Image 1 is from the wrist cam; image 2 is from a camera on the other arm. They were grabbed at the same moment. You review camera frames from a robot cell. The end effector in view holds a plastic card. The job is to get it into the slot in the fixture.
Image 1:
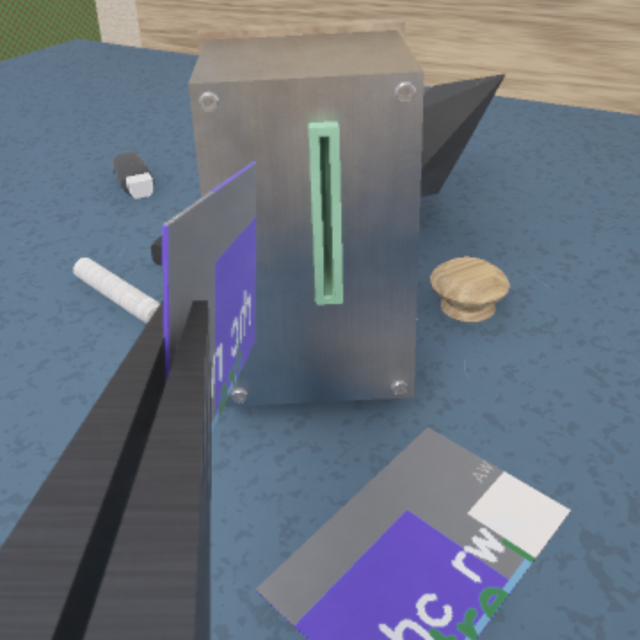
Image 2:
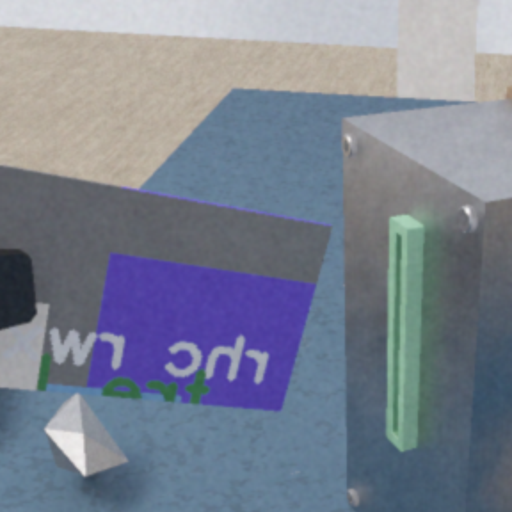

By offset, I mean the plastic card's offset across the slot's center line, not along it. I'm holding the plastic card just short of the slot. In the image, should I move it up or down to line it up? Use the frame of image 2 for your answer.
down
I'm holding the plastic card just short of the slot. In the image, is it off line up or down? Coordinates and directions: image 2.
up
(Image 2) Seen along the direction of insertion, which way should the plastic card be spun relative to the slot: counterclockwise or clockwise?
It should be spun counterclockwise.
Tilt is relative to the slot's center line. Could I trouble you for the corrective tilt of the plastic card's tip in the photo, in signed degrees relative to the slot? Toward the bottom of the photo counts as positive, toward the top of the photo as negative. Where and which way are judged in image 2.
-18°
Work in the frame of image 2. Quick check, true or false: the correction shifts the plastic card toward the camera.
True
